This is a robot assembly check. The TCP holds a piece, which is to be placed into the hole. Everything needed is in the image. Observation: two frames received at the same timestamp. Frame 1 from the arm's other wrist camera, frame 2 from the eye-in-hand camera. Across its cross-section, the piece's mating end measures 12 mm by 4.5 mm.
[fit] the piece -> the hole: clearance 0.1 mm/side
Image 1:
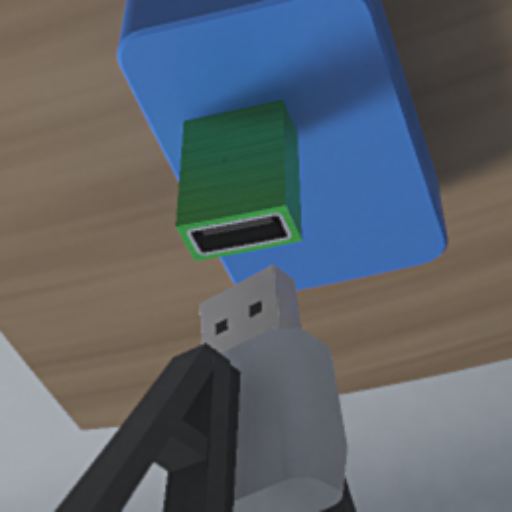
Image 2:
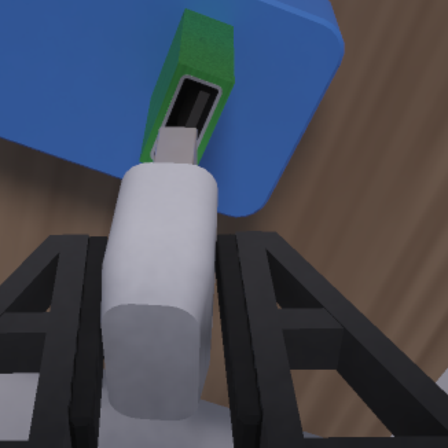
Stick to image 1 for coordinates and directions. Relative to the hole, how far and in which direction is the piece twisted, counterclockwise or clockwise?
It's twisted 21° counterclockwise.
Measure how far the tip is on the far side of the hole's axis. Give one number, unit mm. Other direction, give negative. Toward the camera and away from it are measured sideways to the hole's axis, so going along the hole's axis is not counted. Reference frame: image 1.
0
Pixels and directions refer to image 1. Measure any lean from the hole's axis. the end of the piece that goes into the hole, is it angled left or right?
left
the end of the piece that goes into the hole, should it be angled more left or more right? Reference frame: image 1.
right
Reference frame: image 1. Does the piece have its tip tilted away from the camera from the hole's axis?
Yes
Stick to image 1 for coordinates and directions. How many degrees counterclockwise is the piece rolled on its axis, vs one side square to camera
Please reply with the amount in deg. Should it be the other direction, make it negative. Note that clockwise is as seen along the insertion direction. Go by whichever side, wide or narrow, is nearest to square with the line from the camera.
35
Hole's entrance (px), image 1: (239, 234)
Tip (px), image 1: (246, 291)
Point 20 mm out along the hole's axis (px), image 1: (237, 355)
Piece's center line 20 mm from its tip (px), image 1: (259, 420)
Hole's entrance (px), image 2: (185, 124)
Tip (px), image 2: (178, 168)
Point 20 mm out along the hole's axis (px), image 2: (177, 204)
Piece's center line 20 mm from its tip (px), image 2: (163, 277)
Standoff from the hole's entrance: 10 mm
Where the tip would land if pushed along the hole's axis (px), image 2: (182, 131)
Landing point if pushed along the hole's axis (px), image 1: (247, 232)
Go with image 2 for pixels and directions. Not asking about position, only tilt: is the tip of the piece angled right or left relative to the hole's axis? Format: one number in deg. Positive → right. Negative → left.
1
